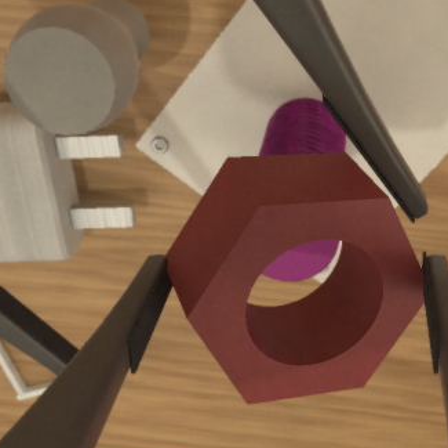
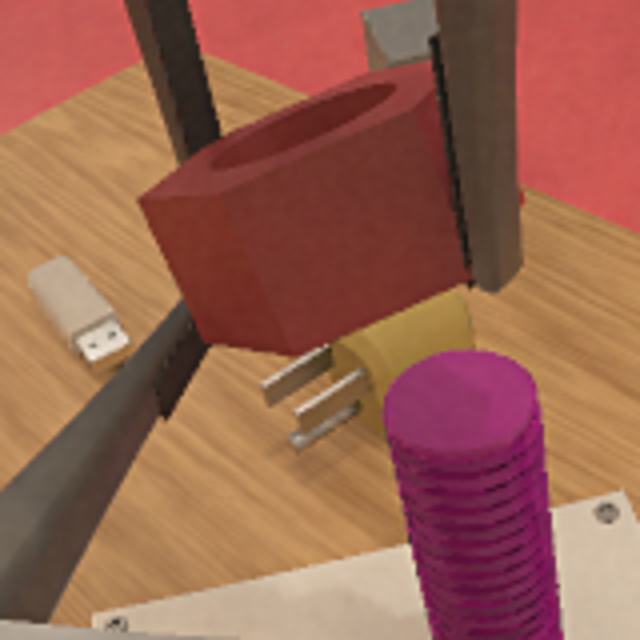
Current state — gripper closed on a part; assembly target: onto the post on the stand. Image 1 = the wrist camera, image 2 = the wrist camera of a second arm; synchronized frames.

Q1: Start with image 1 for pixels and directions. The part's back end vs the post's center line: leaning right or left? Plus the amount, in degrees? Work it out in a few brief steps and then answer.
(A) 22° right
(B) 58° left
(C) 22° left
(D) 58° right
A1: Leading end at (280, 249)
20 mm back along its center line: (315, 303)
If it were straight, that would be at (270, 302)
The difference has a component of 44.7 px right
At about 5.89 px/mm, that's 44.7 / 5.89 = 7.6 mm
Its back end leans asin(7.6 / 20) = 22° that way, so its leading end points left
Final answer: A

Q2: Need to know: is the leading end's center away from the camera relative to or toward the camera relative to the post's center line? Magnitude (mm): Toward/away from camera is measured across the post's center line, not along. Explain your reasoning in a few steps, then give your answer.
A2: Image 1: leading end at (280, 249), post at (288, 237)
Image 2: leading end at (366, 272), post at (459, 397)
Let g be the gap along the axis, d the offset away from image 1's camera, and s the offset to the right in image 1
s ≈ -1.1 mm
In image 1 it looks 2.4 mm out along the axis: 0.44 g + 0.9 d + 0.01 s = 2.4
In image 2 it looks 17.1 mm out along the axis: 0.74 g + 0.39 d + 0.55 s = 17.1
Solving: g = 30.3 mm, d = -12.1 mm
Final answer: 12.1 mm toward
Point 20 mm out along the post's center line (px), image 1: (280, 280)
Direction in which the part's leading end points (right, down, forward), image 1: [-0.37, -0.48, 0.79]
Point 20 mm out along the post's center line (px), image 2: (443, 290)
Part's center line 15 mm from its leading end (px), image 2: (319, 164)
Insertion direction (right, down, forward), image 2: [0.03, 0.78, 0.62]
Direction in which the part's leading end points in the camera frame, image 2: [0.32, 0.87, 0.38]
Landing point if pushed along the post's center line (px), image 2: (400, 444)
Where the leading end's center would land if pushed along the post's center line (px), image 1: (292, 187)

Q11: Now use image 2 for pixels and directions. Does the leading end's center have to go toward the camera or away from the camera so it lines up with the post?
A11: Away

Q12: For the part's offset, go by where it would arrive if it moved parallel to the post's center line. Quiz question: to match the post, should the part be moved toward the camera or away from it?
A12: Away from it

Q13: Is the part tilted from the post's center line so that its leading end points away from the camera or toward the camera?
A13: Toward

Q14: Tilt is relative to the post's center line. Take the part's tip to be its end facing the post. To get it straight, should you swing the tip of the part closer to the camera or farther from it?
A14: farther
